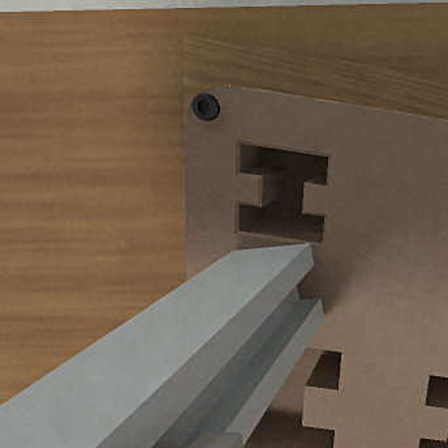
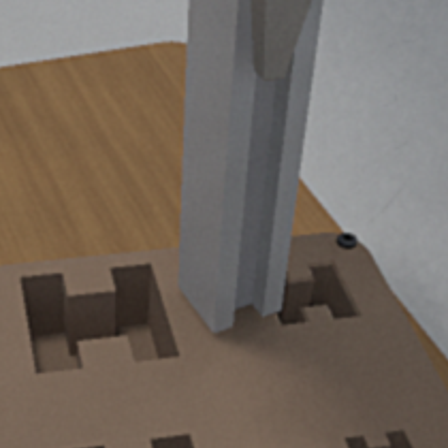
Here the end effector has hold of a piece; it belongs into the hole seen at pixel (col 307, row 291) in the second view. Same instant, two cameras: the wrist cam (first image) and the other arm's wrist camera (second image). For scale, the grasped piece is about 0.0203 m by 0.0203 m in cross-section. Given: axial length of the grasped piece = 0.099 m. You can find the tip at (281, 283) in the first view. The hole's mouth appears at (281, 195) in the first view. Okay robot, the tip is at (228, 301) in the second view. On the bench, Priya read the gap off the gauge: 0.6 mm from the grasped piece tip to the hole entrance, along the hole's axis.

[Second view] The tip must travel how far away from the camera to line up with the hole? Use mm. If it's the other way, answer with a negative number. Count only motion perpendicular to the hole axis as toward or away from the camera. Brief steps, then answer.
The second view: tip at (228, 301), hole at (307, 291)
The first view: tip at (281, 283), hole at (281, 195)
Let g be the gap along the axis, d the offset away from the second view's camera, and s the offset to the right in the second view
s ≈ -20.7 mm
In the second view it looks -6.6 mm out along the axis: 0.75 g + 0.66 d + 0.03 s = -6.6
In the first view it looks 19.7 mm across the axis (down is positive): -0.83 d - 0.56 s = 19.7
Solving: g = 0.6 mm, d = -9.8 mm
Answer: 9.8
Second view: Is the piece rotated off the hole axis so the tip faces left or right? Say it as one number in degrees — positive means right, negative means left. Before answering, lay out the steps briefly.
Tip at (228, 301)
50 mm back along its center line: (242, 142)
If it were straight, that would be at (249, 144)
The difference has a component of 7.1 px left
At about 4.29 px/mm, that's 7.1 / 4.29 = 1.7 mm
Its rear end leans asin(1.7 / 50) = 2° that way, so its tip points right
Answer: 2
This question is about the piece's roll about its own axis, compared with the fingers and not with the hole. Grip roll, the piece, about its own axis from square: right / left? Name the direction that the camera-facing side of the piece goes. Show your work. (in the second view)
Across its tip, its midline runs from (199, 311) to (257, 292)
Square in the fingers, that would run from (197, 309) to (258, 294)
So it's rolled about 6° right
Answer: right
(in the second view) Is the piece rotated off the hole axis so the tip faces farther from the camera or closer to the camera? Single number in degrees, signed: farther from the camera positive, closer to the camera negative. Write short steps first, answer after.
If it were straight, the piece would be seen about 48° from end-on
It's seen about 48° from end-on
Its rear end leans 48 - 48 = 0°
Answer: 0
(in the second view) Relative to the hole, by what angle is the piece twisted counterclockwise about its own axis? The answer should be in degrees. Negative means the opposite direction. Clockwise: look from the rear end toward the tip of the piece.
14
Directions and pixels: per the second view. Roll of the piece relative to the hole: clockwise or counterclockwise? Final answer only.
counterclockwise
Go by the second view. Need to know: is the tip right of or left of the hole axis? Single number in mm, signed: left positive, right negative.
20.7
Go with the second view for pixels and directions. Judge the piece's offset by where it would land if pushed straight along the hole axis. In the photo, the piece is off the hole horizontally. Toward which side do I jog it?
The right side
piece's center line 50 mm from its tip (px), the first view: (204, 362)
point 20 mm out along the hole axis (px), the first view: (257, 207)
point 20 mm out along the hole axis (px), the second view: (319, 234)
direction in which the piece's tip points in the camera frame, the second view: [-0.01, 0.71, 0.70]
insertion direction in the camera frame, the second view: [-0.04, 0.70, 0.71]
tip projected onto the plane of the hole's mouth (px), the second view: (228, 303)
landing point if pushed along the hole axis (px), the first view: (281, 283)
